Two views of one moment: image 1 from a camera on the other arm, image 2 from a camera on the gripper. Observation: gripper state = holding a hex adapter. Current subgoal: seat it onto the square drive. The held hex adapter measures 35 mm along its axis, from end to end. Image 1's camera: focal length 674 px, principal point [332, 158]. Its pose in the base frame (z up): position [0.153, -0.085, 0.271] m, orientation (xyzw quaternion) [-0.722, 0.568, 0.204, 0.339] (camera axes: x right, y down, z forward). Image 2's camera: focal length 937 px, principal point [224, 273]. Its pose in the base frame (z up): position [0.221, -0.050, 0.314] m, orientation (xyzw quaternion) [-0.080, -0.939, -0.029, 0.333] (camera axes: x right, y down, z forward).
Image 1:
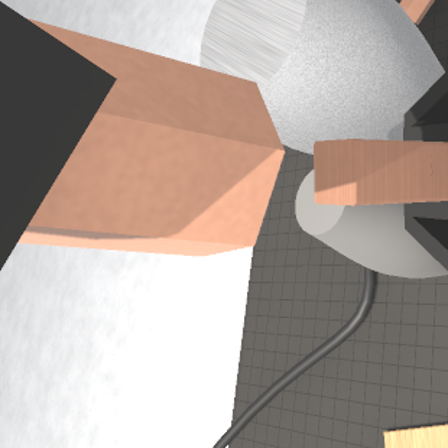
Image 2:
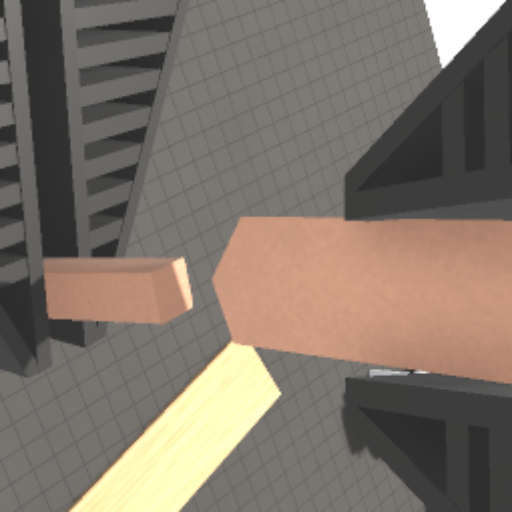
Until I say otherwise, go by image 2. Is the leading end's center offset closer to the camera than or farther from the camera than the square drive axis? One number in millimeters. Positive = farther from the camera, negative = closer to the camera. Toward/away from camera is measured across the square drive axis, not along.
-1
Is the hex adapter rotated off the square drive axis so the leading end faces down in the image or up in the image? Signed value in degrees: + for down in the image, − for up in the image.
-3
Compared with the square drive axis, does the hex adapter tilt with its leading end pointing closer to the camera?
No
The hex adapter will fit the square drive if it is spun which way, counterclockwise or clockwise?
counterclockwise
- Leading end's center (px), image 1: [231, 171]
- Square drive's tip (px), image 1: [334, 172]
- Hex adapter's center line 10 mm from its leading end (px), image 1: [117, 152]
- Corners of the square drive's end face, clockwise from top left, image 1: [313, 141], [356, 138], [356, 205], [314, 203]
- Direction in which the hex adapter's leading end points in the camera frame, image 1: [0.75, 0.16, 0.64]
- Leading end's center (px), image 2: [260, 280]
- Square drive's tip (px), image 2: [172, 290]
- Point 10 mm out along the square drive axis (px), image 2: [243, 291]
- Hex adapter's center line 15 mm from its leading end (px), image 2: [373, 289]
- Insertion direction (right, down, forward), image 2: [-0.81, -0.01, 0.58]
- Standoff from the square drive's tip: 13 mm
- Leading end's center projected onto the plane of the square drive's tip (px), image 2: [170, 279]
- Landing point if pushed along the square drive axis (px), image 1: [343, 171]
